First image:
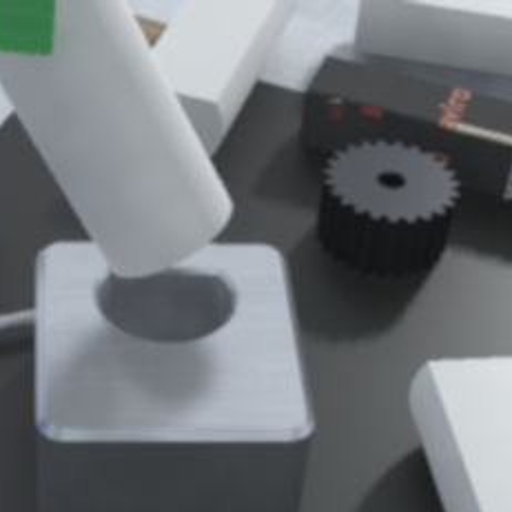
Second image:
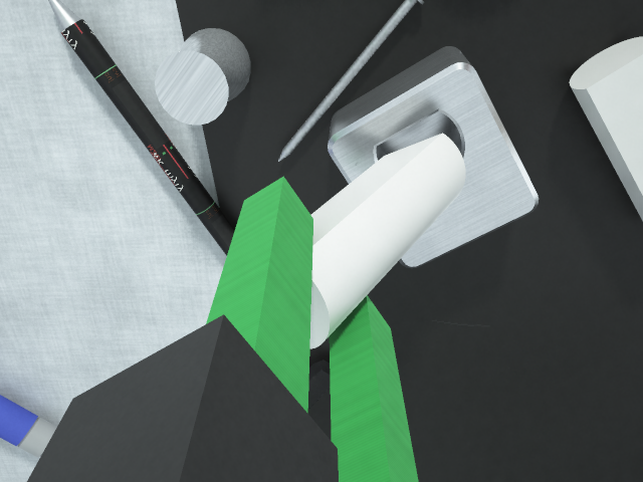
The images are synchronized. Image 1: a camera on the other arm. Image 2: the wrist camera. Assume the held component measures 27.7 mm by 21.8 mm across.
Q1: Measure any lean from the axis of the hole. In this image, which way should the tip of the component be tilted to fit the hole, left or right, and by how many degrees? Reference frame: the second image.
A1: Left, 31 degrees
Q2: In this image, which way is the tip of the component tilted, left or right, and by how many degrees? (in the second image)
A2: Right, 31 degrees
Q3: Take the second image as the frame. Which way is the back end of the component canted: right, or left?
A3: It's canted left.
